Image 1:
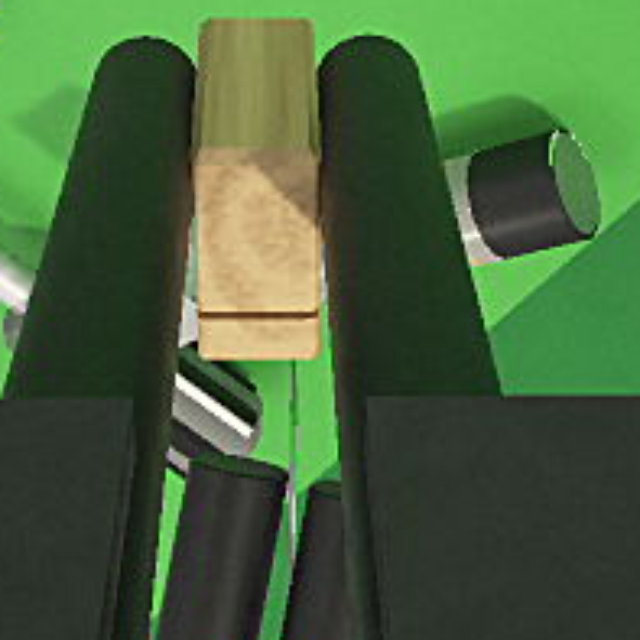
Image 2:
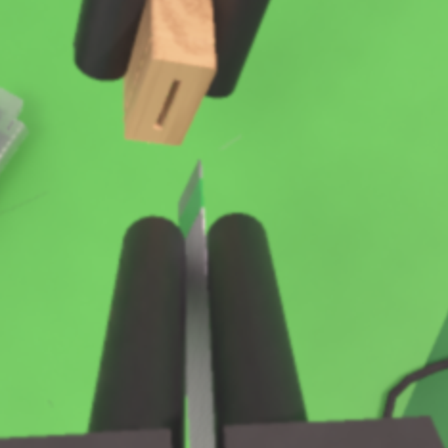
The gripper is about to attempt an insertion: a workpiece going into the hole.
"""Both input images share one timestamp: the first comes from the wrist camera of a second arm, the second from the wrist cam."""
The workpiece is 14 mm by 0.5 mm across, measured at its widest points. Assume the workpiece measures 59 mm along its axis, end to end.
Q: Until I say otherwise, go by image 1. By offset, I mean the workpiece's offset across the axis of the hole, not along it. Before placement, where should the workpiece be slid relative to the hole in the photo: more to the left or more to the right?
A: It should be slid more to the left.
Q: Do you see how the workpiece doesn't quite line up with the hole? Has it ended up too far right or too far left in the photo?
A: It's ended up too far right.
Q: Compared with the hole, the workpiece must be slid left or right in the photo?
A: Left
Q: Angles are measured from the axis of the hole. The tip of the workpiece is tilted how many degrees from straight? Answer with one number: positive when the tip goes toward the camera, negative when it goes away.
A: -4°
